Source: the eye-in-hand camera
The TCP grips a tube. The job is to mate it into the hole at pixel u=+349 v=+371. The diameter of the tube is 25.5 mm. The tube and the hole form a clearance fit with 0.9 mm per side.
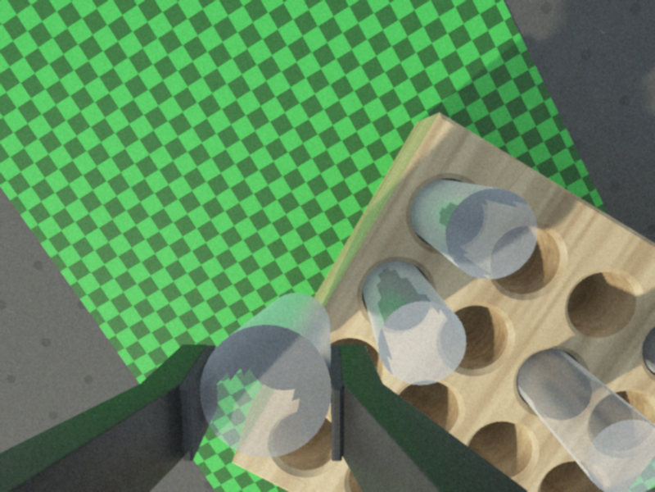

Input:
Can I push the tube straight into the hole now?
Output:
No. Swing the tube's rear end 12 deg to the far side, pivoting on its tip. Move the tube 21.2 mm right and 21.0 mm to the far side. Then slide it straight in.
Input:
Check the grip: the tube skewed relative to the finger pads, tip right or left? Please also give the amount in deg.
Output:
0 deg
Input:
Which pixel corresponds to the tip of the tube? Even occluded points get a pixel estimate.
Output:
(296, 325)
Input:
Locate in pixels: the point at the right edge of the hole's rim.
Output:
(383, 372)
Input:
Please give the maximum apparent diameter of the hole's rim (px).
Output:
67 px
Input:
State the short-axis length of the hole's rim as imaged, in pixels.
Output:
63 px
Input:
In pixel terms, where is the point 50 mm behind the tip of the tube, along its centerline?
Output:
(285, 350)
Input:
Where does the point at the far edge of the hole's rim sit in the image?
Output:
(349, 403)
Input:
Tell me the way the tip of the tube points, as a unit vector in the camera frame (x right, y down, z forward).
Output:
[0.00, 0.03, 1.00]
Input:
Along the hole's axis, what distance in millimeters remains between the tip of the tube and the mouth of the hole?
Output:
5.7 mm
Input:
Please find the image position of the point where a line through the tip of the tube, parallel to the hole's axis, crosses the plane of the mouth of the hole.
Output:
(297, 320)
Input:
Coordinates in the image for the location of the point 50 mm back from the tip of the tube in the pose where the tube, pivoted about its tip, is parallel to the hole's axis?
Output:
(285, 386)
